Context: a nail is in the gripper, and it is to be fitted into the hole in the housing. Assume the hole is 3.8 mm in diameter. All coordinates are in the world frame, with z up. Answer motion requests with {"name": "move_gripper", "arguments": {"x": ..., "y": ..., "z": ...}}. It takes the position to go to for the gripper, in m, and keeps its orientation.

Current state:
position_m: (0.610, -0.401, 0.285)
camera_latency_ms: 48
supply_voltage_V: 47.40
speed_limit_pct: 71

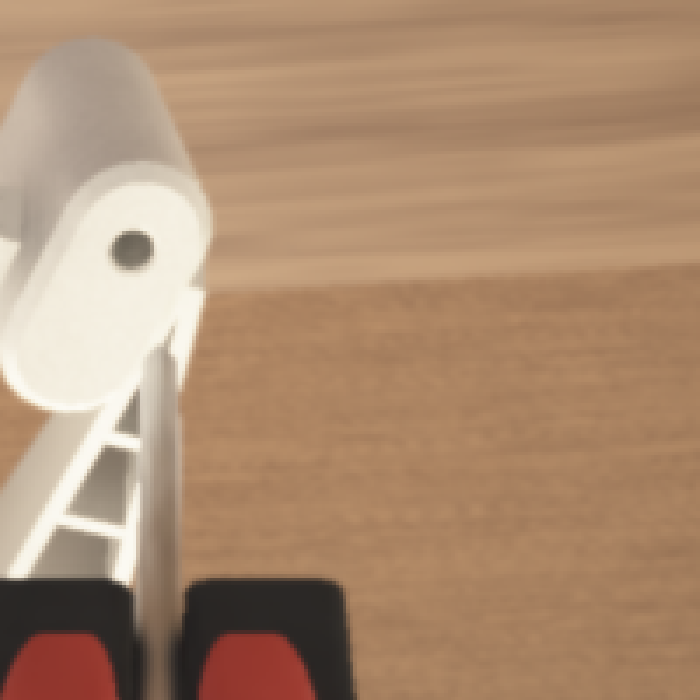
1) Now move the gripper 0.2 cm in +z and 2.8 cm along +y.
{"name": "move_gripper", "arguments": {"x": 0.610, "y": -0.373, "z": 0.287}}

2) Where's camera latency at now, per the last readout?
48 ms
